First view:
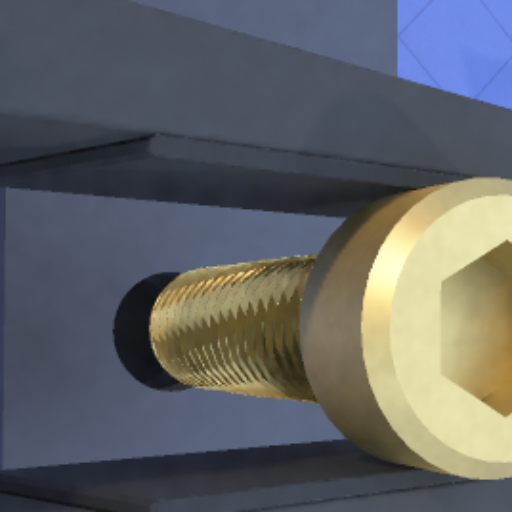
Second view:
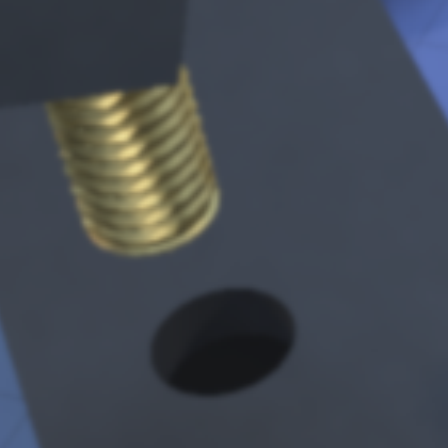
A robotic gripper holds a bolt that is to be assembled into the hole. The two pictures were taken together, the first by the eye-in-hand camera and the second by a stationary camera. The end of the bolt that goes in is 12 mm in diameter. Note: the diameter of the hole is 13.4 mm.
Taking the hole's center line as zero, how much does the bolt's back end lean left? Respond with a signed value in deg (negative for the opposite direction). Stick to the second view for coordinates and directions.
0.0
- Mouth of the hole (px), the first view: (172, 331)
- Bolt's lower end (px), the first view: (205, 328)
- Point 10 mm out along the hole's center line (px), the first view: (203, 331)
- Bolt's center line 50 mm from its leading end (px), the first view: (492, 328)
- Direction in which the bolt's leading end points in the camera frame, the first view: [-0.48, 0.00, 0.88]
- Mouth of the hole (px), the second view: (222, 341)
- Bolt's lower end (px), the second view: (153, 211)
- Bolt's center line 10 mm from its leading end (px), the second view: (127, 125)
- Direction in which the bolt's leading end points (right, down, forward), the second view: [0.09, 0.76, 0.64]
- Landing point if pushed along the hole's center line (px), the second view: (194, 348)
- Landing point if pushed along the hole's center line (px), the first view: (149, 328)
